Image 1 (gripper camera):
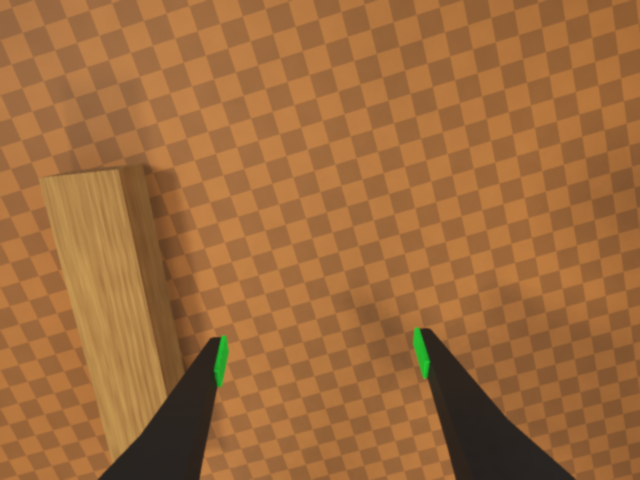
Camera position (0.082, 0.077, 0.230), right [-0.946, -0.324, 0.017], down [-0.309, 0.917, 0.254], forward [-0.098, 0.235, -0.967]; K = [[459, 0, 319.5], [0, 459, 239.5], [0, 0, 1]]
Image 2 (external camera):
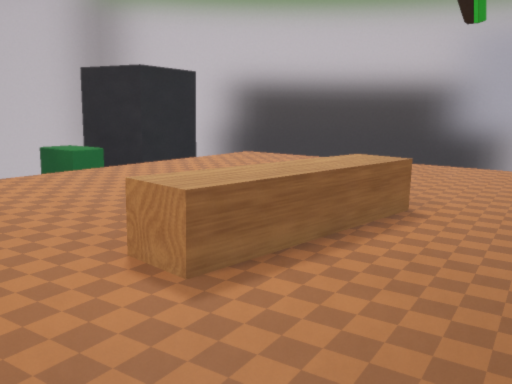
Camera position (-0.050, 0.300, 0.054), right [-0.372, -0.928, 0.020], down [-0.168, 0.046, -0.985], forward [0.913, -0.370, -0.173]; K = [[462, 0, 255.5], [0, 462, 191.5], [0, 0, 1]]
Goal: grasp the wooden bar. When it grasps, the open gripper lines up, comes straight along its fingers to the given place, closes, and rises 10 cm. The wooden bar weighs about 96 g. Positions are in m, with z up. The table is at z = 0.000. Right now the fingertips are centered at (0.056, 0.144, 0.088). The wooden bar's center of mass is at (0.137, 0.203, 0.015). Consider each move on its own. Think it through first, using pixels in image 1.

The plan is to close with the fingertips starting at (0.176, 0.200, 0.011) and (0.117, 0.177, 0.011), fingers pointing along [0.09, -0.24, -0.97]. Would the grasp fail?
Open fingertips: (58, 295) and (183, 290)
Their height above the table: 0.011 m
Way in: clear.
The fingers overlap it by 0.020 m from their tips.
Width at the pads: 0.035 m
Once gripped, the pads press on it about 5° from head-on.
Weight: about 96 g
Center of mass: (129, 326)
The pads can hold that.
Answer: No

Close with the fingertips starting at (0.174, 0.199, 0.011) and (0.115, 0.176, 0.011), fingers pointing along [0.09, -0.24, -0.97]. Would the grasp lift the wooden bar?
Open fingertips: (61, 294) and (187, 289)
Their height above the table: 0.011 m
Way in: clear.
The fingers overlap it by 0.020 m from their tips.
Width at the pads: 0.035 m
Once gripped, the pads press on it head-on.
Weight: about 96 g
Center of mass: (129, 326)
The pads can hold that.
Answer: Yes
